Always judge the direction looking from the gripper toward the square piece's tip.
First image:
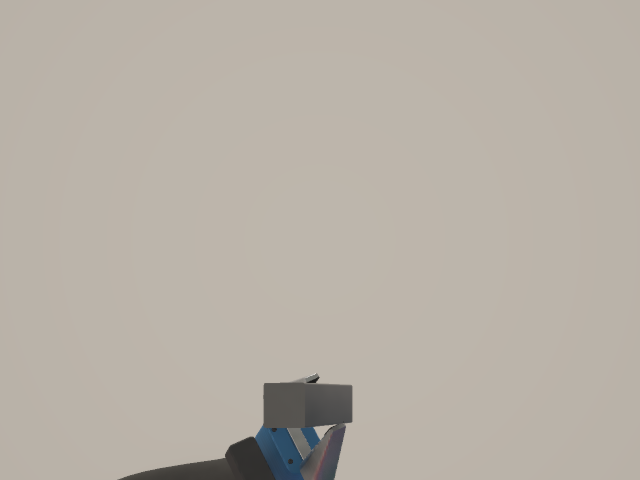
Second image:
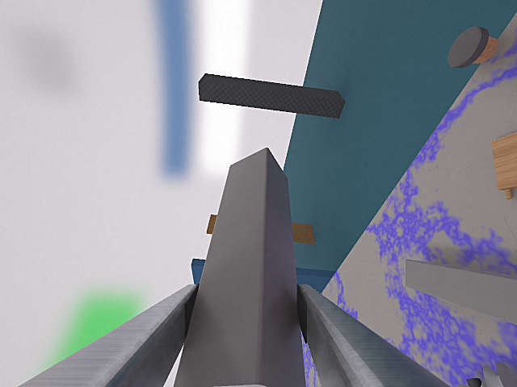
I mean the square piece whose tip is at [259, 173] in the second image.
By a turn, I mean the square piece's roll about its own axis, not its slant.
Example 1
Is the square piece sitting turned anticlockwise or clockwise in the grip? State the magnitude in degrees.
31 deg anticlockwise
